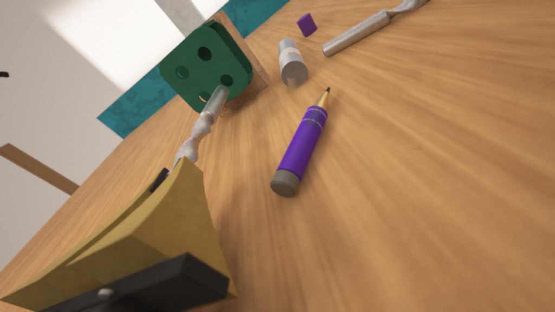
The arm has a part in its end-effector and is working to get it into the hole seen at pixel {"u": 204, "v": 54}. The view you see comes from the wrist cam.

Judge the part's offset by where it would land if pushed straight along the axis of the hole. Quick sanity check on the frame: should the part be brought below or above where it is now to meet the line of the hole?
Above
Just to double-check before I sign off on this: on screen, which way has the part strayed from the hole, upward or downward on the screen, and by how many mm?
Downward, 29.5 mm
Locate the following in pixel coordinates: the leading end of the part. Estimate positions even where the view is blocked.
(222, 90)
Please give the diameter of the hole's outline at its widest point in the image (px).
16
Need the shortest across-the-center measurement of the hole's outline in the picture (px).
13
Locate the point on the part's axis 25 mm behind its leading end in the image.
(216, 102)
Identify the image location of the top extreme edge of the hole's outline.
(203, 46)
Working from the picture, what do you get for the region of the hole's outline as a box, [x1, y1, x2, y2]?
[197, 46, 211, 61]
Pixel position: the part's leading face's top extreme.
(222, 85)
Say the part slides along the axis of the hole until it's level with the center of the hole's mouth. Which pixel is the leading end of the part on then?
(226, 84)
